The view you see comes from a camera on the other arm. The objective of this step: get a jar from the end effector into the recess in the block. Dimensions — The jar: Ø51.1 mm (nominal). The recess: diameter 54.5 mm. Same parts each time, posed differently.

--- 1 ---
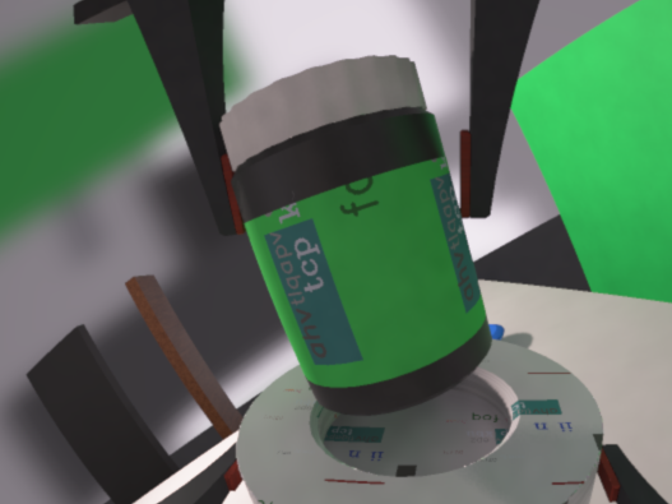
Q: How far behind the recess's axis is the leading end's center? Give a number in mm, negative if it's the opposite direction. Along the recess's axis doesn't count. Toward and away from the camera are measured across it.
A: 5.0

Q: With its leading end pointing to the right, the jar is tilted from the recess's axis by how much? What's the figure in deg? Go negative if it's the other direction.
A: 13.6

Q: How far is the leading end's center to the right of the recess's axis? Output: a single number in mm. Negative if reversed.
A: -2.1

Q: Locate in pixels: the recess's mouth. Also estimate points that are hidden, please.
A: [413, 405]

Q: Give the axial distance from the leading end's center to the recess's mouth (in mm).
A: 10.3

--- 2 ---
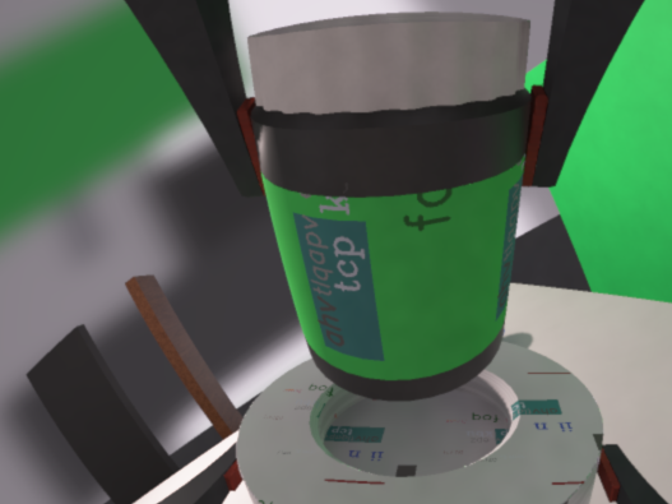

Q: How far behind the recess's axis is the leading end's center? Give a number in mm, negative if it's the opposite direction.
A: 3.7

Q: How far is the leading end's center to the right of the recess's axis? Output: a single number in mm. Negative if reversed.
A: -0.7

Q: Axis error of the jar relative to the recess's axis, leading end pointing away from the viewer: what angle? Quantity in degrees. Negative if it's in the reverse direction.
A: 21.0

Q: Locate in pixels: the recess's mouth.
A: [413, 405]

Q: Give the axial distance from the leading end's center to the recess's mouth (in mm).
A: 21.9

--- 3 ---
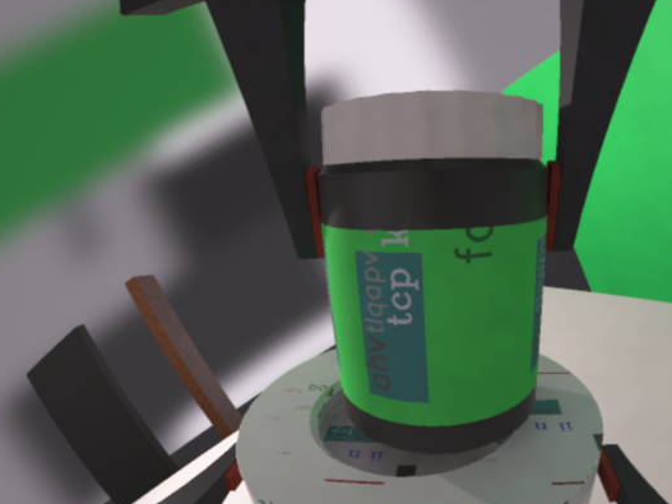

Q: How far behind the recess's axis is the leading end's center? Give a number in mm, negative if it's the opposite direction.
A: -1.1

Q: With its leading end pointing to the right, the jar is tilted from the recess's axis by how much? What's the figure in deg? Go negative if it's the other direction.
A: 0.0

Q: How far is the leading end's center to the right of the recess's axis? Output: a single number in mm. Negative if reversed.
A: 7.3

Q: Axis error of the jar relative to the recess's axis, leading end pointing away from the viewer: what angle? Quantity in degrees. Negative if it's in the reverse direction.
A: 0.0

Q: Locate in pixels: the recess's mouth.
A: [413, 405]

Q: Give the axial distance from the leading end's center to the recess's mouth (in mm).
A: 2.2

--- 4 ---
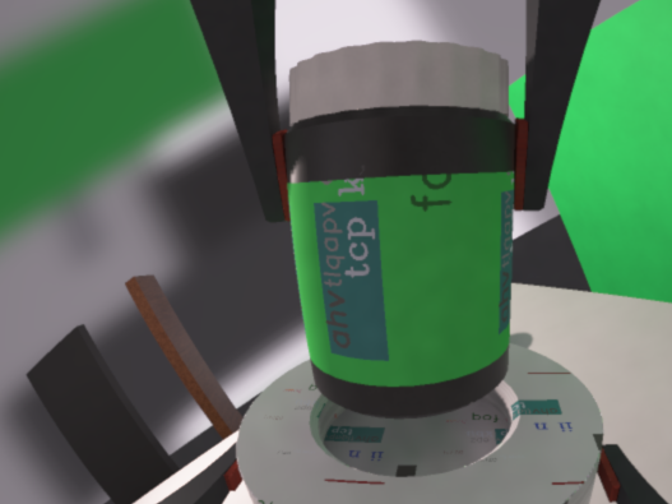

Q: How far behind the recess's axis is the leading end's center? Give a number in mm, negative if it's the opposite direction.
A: 0.0

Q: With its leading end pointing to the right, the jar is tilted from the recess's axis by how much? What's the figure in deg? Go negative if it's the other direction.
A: 0.0

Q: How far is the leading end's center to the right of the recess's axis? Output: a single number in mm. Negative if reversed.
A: 0.0

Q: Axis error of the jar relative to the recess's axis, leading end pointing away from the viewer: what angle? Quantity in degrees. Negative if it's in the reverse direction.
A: 0.0

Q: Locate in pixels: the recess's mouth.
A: [413, 405]

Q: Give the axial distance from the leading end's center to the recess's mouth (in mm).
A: 11.8

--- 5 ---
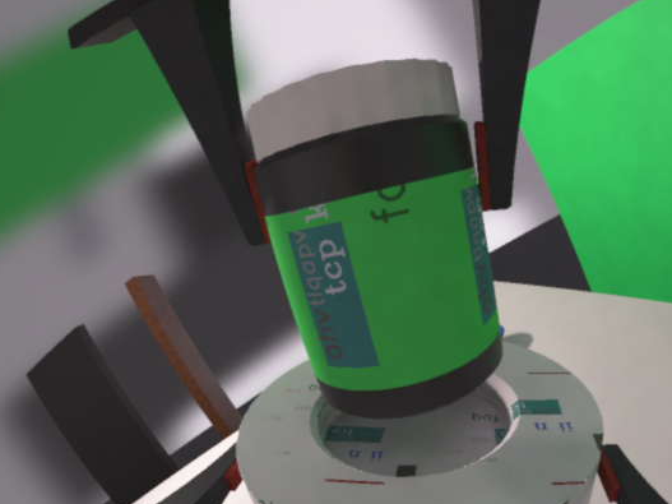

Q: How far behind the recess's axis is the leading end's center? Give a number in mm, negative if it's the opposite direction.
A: 4.9

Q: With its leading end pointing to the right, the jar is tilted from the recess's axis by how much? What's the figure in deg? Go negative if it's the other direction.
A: 9.3

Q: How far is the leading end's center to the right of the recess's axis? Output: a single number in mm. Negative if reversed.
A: 0.3

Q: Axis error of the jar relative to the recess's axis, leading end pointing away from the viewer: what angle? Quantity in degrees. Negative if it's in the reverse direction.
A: 0.0

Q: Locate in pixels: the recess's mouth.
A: [413, 405]

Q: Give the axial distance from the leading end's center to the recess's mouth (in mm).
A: 9.2

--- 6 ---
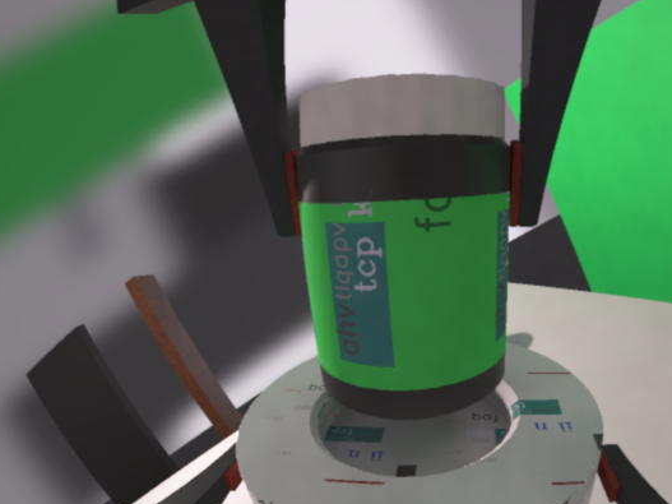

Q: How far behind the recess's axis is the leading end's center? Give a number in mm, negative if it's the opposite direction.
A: 6.6

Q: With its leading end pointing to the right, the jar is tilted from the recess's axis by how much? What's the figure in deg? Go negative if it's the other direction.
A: 0.0

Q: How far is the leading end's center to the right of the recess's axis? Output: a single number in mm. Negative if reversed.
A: 0.7

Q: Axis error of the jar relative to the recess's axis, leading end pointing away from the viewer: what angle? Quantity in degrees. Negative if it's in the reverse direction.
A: 0.0

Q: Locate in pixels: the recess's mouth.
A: [413, 405]

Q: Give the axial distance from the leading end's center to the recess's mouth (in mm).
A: 6.9
